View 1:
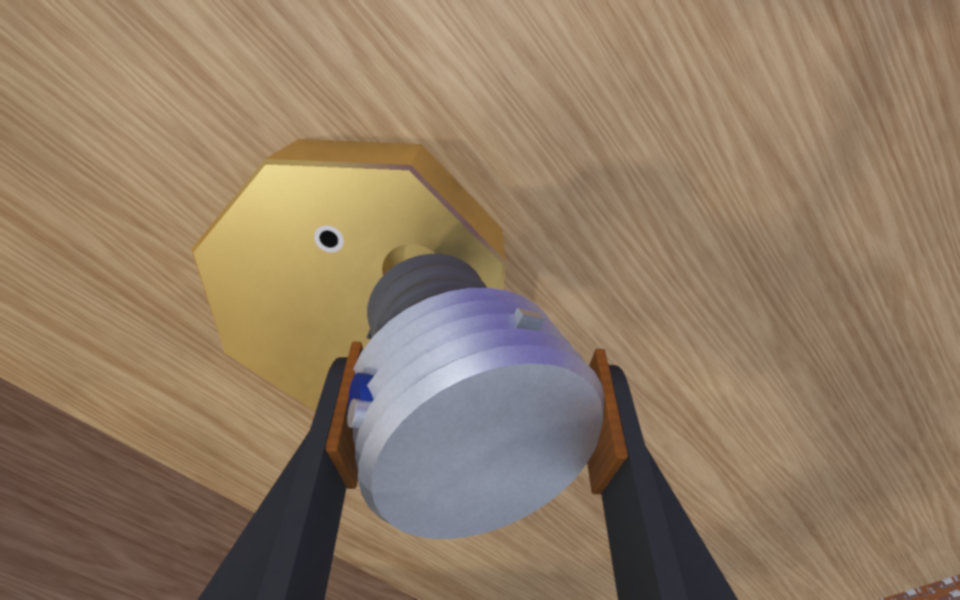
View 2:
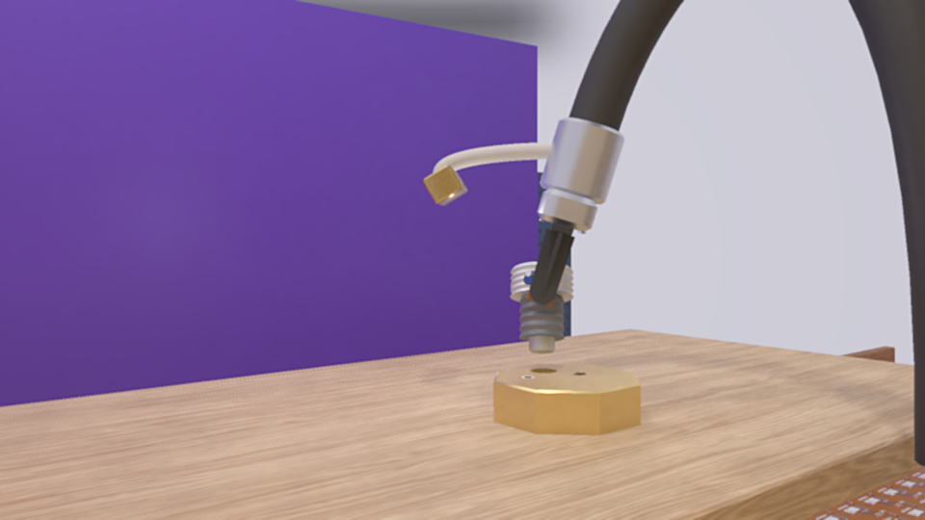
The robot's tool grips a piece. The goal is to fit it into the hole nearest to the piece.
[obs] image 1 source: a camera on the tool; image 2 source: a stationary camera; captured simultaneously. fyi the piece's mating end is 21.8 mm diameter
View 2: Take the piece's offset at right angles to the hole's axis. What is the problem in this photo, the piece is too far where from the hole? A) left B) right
A
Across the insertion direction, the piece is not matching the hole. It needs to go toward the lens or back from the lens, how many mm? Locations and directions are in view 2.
Toward the lens, 4.5 mm.
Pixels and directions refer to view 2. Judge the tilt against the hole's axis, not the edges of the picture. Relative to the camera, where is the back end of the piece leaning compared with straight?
Away from the camera
